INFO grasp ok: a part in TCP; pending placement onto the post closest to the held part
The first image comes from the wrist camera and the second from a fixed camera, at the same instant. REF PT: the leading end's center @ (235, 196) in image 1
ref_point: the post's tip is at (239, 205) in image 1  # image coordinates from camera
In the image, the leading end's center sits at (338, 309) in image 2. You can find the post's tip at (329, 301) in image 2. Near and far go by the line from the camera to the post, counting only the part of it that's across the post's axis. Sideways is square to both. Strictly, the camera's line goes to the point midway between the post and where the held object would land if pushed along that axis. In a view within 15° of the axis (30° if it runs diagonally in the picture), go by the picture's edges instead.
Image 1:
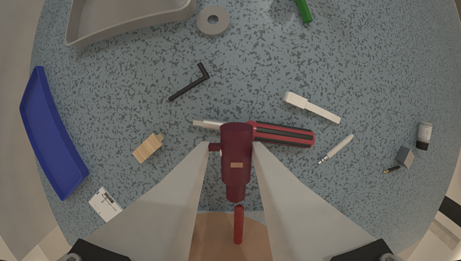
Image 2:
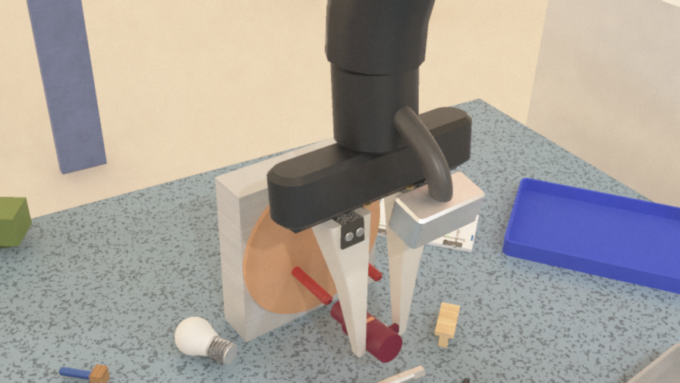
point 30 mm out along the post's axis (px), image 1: (240, 172)
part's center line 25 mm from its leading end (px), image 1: (236, 170)
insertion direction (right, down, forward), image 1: [0.00, 0.98, 0.20]
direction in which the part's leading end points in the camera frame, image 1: [0.00, 0.95, 0.31]
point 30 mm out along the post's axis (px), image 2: (355, 324)
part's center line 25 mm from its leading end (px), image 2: (359, 325)
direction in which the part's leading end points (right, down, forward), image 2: [-0.60, -0.35, 0.72]
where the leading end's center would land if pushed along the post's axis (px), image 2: (333, 304)
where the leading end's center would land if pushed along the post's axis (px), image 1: (235, 203)

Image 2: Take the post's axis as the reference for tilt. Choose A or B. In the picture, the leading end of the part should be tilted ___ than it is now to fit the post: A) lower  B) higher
B

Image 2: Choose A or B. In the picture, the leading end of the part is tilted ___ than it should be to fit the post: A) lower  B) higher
A

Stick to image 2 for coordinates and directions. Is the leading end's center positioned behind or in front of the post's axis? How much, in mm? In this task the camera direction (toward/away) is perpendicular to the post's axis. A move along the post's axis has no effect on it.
4.8 mm behind

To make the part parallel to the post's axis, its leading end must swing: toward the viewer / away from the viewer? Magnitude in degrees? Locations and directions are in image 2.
5 deg toward

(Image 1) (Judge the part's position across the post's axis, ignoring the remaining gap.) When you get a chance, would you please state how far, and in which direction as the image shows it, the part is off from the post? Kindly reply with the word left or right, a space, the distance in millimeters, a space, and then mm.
left 3.2 mm

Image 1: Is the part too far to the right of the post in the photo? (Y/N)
N
